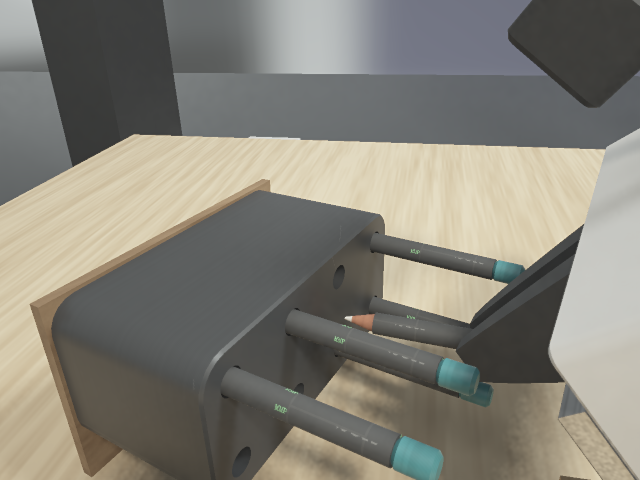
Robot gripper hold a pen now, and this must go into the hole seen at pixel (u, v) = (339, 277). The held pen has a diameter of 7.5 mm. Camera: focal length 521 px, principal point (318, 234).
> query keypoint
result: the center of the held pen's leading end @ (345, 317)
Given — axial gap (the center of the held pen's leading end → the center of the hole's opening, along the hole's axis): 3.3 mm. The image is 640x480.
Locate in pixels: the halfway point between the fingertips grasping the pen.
(474, 346)
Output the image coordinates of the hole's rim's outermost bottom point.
(335, 289)
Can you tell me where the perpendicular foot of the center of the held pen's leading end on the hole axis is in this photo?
(347, 279)
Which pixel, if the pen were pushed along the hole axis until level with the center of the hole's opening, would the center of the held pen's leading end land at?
(336, 315)
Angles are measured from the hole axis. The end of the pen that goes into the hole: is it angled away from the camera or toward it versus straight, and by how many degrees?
Toward the camera, 8°
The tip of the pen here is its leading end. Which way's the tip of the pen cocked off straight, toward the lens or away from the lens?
Toward
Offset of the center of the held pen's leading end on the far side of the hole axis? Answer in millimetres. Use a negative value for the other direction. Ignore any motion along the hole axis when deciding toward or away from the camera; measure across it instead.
+7
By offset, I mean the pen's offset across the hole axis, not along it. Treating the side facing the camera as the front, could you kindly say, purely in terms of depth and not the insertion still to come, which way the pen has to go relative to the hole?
Toward the front
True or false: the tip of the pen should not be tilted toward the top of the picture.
False
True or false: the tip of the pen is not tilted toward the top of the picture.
True
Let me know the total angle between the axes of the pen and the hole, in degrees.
10 degrees
